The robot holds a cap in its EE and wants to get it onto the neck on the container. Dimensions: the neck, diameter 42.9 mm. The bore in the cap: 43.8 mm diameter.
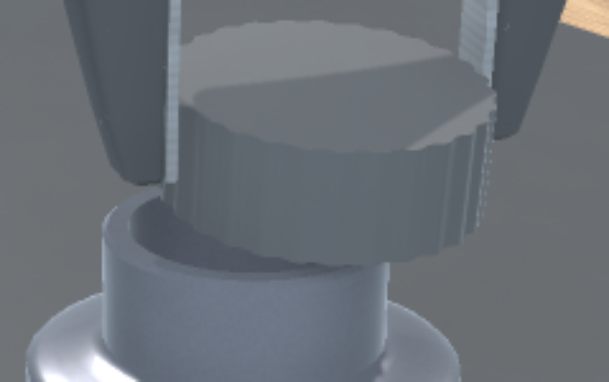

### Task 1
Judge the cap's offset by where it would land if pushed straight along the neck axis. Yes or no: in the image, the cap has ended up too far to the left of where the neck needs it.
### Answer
No
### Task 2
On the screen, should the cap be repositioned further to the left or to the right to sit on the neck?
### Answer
It should be repositioned further to the left.
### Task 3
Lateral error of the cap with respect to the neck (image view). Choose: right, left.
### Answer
Right
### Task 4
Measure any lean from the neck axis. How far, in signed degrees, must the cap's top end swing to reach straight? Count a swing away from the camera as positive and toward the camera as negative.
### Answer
+4°
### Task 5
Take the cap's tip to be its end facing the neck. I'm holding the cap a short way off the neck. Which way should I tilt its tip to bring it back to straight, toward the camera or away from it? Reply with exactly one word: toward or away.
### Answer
toward
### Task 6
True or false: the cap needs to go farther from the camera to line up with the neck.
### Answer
False
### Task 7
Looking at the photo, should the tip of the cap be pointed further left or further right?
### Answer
It should be pointed further right.
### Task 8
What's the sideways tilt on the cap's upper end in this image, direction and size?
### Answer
Right, 3°
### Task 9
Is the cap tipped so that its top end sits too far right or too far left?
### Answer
right
